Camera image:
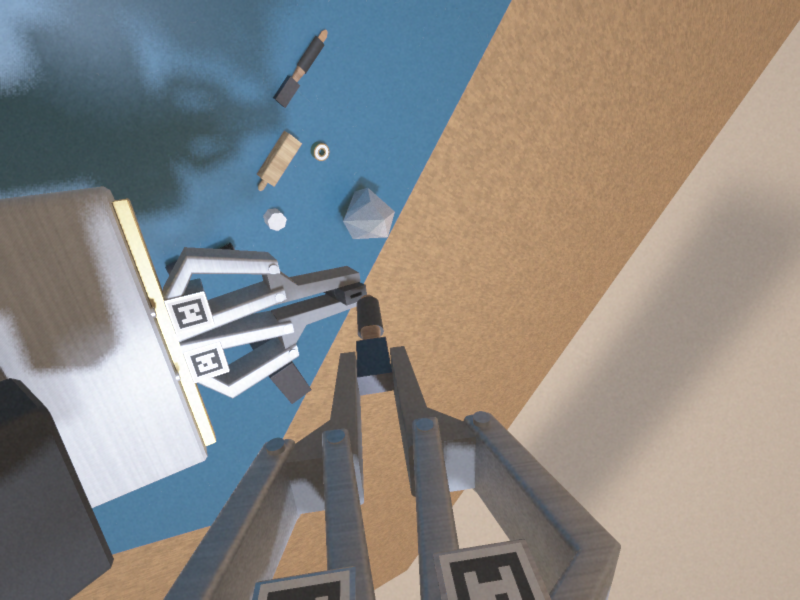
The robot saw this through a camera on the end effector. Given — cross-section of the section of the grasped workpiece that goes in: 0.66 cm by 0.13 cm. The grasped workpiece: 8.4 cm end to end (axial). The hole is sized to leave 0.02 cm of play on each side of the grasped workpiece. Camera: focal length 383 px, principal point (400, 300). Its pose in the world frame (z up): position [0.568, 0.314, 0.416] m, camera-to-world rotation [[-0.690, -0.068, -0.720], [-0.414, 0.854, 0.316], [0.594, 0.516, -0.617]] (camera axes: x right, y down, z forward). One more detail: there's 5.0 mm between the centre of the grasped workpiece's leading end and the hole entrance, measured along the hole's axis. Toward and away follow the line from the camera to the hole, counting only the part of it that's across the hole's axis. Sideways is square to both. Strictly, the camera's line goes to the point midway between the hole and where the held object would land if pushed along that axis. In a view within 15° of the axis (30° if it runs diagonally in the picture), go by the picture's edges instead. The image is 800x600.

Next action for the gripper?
Swing the grasped workpiece's back end 19° up in the image and 23° farther from the camera, pivoting on its tip. Move the grasped workpiece 2.6 mm down in the image and 2.9 mm closer to the camera. Then slide it straight in.
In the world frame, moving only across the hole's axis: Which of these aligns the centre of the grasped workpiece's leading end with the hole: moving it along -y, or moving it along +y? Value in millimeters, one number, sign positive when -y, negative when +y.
-1.8
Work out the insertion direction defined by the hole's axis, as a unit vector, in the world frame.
[-0.12, 0.26, -0.96]
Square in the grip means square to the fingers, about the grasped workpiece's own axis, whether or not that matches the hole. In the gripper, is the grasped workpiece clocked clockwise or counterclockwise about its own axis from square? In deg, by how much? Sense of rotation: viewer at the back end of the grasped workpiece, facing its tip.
counterclockwise, 2°
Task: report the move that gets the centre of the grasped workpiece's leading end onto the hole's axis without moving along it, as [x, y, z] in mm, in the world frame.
[3.4, 1.8, 0.1]
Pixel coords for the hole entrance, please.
(356, 295)
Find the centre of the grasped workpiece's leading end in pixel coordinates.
(366, 295)
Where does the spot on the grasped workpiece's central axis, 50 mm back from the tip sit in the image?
(371, 338)
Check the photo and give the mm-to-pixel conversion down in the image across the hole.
1.8
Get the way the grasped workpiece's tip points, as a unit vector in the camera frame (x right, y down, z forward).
[-0.12, -0.39, 0.91]
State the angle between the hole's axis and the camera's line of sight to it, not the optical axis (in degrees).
34°
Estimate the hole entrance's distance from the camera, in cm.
21.5 cm
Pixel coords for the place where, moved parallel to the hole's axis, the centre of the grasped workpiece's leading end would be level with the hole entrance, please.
(362, 292)
